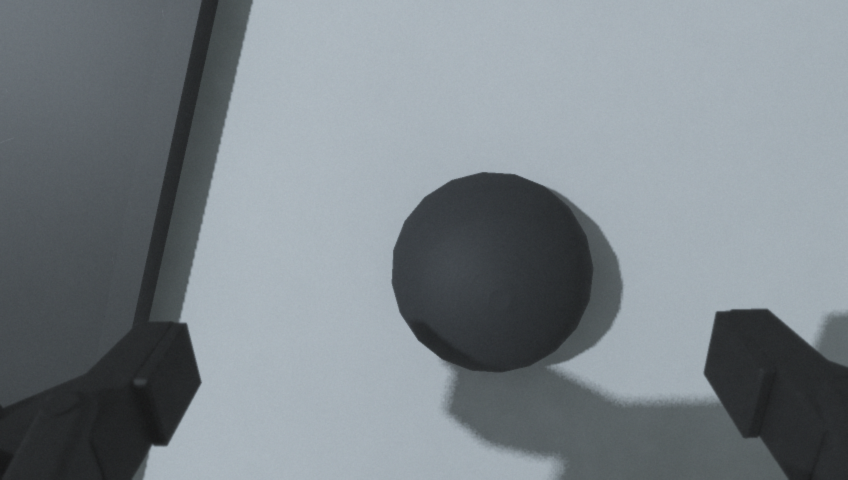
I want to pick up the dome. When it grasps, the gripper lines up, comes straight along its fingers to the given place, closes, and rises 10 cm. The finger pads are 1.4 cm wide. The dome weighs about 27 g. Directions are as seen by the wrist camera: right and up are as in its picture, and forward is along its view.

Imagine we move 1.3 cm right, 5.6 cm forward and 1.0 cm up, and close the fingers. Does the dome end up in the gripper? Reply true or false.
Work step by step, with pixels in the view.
Open fingertips: (322, 275) and (659, 267)
Their height above the table: 0.7 cm
Way in: clear.
The fingers overlap it by 2.2 cm from their tips.
Width at the pads: 5.3 cm
Once gripped, the pads press on it about 15° from head-on.
Weight: about 27 g
Center of mass: (493, 280)
The pads can hold that.
Answer: true

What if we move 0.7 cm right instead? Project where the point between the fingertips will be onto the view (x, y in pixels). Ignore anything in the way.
(488, 345)

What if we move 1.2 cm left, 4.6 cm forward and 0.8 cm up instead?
(392, 282)

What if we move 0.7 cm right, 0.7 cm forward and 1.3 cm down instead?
(482, 408)
